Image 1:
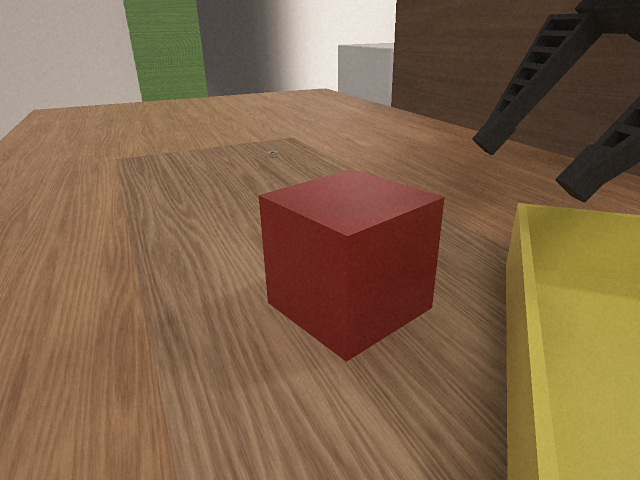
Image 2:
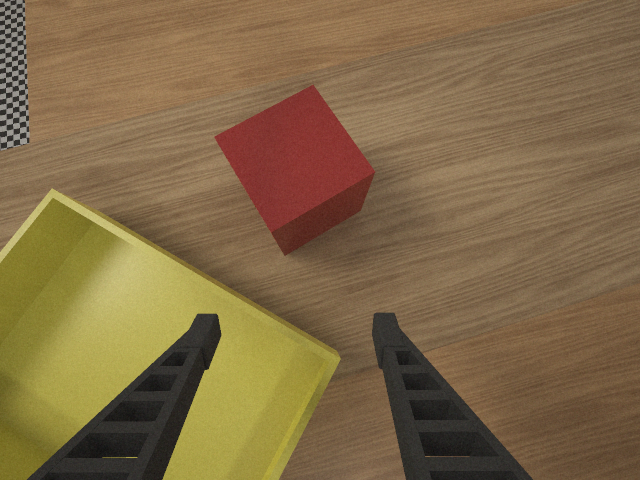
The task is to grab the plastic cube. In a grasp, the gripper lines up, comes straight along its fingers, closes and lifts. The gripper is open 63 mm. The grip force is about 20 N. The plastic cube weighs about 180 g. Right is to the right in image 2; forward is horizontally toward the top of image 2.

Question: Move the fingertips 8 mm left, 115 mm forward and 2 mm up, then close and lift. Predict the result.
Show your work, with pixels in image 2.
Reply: Open fingertips: (220, 84) and (347, 83)
Their height above the table: 68 mm
Way in: clear.
Between the pads: nothing. They close 8 mm short of it.
Answer: The fingers miss it, and close on air.

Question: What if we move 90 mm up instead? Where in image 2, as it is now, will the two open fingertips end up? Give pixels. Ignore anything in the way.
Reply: (29, 336) and (471, 335)

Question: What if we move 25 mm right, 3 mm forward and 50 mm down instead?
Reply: (290, 318) and (401, 317)

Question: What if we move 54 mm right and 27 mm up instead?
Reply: (358, 326) and (548, 325)

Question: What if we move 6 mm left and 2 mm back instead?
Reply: (205, 329) and (358, 328)
